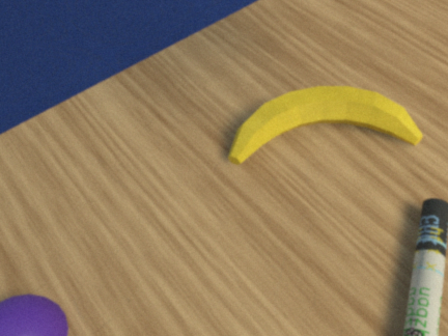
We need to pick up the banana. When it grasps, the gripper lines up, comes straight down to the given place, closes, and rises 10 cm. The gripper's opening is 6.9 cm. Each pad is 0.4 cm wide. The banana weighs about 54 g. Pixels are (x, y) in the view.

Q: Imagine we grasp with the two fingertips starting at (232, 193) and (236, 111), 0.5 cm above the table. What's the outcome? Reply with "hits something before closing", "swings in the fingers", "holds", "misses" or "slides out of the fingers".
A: slides out of the fingers
